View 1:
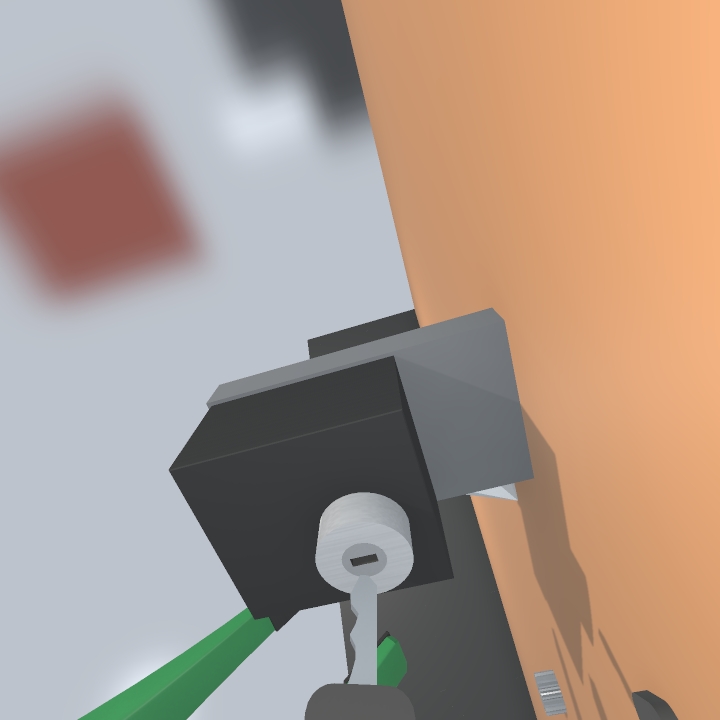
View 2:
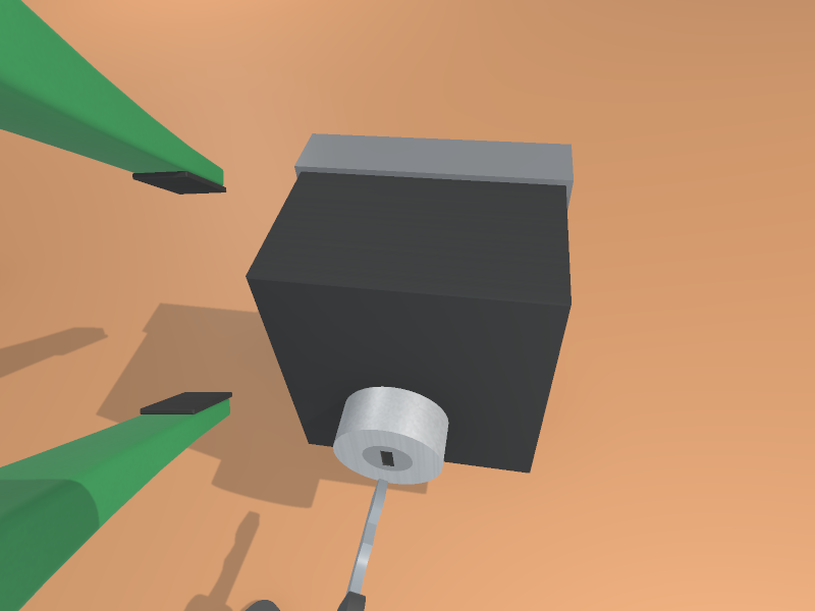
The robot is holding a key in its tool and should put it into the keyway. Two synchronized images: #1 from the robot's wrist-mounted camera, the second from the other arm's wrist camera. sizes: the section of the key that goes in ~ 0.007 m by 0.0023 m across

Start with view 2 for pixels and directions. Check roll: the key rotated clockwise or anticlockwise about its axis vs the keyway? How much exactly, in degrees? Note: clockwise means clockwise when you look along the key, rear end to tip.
Clockwise, 18°
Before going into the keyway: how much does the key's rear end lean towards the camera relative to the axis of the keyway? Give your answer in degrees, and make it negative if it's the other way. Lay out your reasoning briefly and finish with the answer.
If it were straight, the key would be seen about 67° from end-on
It's seen about 65° from end-on
Its rear end leans 67 - 65 = 2° nearer to the camera, so its tip points further from the camera
Answer: 2
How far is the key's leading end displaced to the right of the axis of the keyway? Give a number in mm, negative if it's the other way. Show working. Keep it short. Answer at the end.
Tip at (382, 481), keyway at (387, 458)
Gap along the axis ≈ 6.1 mm
Pushed straight in, it lands at (387, 458)
Its miss has a component of 0.1 px to the right
Scale that way ≈ 3.94 px/mm
Offset = 0.1 / 3.94 = 0.0 mm
Answer: 0.0
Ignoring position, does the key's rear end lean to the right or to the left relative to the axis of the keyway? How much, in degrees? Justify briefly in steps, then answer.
Tip at (382, 481)
20 mm back along its center line: (360, 565)
If it were straight, that would be at (364, 566)
The difference has a component of 4.3 px to the left
At about 4.52 px/mm, that's 4.3 / 4.52 = 1.0 mm
Its rear end leans asin(1.0 / 20) = 3° that way, so its tip points to the right
Answer: Left, 3°
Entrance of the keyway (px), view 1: (364, 560)
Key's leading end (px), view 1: (364, 578)
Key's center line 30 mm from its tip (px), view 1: (360, 702)
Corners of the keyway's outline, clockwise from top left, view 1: (349, 559), (375, 553), (378, 561), (352, 566)
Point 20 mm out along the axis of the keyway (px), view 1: (364, 626)
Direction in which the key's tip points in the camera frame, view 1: [0.03, -0.43, 0.90]
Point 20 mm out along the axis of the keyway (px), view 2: (370, 538)
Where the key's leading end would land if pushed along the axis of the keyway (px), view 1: (364, 560)
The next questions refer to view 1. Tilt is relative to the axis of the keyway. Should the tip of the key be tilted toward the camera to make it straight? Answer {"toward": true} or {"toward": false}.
{"toward": false}
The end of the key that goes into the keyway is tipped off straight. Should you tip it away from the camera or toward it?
away
